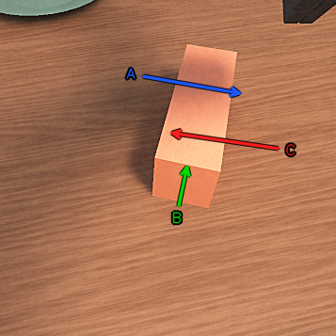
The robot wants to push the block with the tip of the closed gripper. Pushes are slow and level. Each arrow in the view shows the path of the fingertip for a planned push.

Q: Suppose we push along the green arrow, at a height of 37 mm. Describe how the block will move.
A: It slides along with almost no turn.
